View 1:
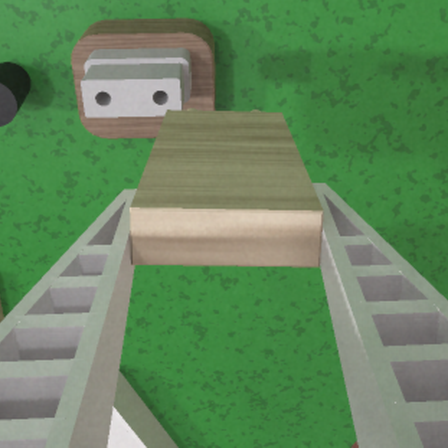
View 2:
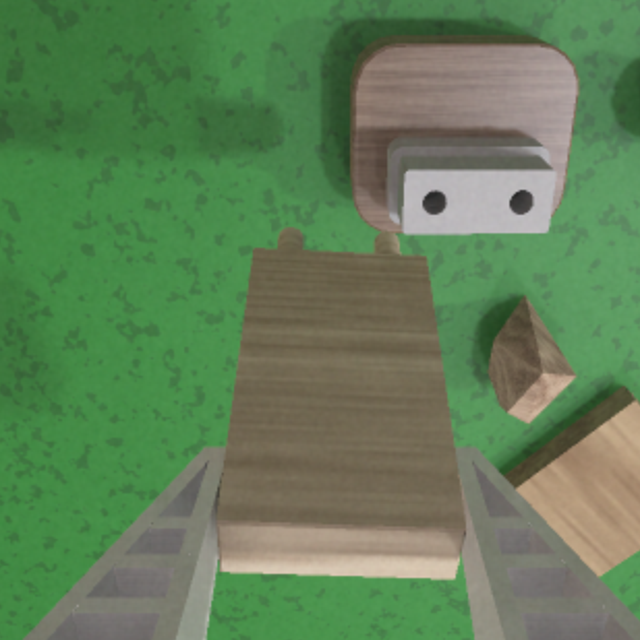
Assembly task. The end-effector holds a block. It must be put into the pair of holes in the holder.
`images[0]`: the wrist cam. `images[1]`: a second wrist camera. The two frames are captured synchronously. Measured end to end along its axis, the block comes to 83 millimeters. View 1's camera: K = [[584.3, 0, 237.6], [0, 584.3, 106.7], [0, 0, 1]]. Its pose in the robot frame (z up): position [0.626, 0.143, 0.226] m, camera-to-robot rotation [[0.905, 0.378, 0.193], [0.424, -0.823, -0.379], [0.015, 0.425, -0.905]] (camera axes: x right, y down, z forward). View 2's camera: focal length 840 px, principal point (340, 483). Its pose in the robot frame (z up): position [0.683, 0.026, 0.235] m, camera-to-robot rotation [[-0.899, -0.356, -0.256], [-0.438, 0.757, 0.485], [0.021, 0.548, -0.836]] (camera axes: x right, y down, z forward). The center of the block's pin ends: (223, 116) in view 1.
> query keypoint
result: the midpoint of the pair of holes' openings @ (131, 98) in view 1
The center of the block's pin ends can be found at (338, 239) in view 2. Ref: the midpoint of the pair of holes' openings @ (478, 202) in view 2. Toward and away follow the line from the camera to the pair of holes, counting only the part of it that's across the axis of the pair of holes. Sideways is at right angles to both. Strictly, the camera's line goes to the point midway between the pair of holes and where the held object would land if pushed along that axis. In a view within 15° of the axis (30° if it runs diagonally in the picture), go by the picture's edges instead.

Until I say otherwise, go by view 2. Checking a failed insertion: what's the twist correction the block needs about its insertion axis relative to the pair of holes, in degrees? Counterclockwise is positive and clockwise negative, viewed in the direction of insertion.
3°

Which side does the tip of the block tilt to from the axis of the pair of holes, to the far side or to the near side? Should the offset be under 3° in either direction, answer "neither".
Near side

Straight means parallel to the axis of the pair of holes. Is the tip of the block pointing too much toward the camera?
Yes

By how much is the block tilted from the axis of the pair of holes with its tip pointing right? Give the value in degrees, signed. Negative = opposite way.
5

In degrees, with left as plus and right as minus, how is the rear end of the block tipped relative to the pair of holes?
+5°

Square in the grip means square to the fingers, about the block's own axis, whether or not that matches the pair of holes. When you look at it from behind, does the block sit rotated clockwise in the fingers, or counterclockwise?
clockwise
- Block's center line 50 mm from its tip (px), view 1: (225, 171)
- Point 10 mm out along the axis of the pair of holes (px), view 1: (127, 111)
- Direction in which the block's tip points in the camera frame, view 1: [-0.03, -0.23, 0.97]
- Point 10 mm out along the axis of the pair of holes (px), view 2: (485, 215)
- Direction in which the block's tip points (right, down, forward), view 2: [0.00, -0.71, 0.71]
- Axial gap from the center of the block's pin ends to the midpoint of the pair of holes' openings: 19.7 mm
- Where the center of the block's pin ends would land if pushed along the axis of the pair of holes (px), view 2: (337, 212)
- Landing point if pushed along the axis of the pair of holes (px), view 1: (224, 91)

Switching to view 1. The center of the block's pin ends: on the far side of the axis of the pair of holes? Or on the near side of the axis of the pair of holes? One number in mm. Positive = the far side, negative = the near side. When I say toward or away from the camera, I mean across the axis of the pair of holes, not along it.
-9.2

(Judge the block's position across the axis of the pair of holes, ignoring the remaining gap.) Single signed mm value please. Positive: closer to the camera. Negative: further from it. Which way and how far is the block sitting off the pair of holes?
9.2

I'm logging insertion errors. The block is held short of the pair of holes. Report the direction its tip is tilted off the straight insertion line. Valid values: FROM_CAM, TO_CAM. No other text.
FROM_CAM
